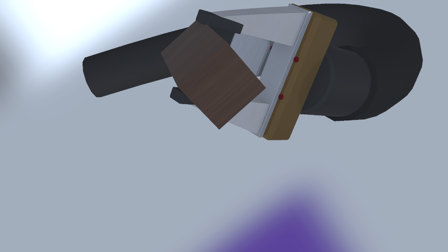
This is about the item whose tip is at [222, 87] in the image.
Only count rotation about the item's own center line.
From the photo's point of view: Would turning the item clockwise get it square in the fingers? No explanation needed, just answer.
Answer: No
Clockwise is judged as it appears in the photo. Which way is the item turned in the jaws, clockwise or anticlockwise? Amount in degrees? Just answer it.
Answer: Clockwise, 29°
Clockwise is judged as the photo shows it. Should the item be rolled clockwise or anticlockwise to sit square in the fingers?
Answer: Anticlockwise
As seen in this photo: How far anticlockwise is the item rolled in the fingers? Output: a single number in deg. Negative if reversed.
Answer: -29
